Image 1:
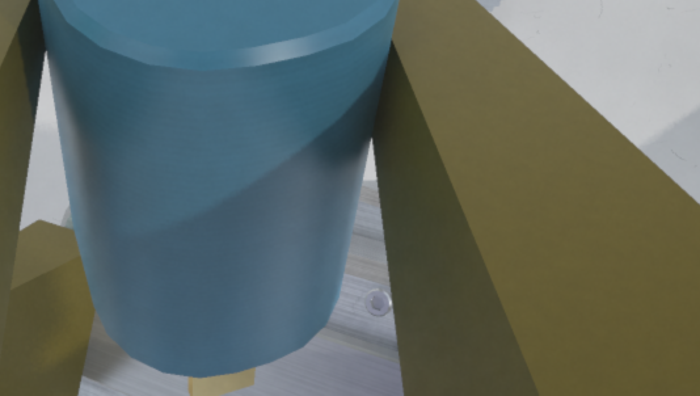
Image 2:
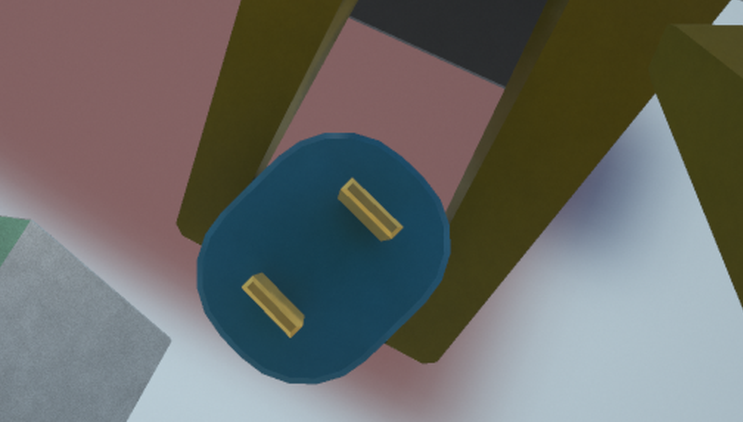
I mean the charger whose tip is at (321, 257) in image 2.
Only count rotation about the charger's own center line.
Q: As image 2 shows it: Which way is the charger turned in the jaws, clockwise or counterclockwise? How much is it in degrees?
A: 17.8° clockwise
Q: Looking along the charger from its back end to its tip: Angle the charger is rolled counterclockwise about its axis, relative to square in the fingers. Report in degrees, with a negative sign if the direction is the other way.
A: 17.8
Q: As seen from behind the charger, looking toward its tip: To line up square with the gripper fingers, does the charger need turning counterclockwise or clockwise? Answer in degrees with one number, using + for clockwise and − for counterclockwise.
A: 17.8
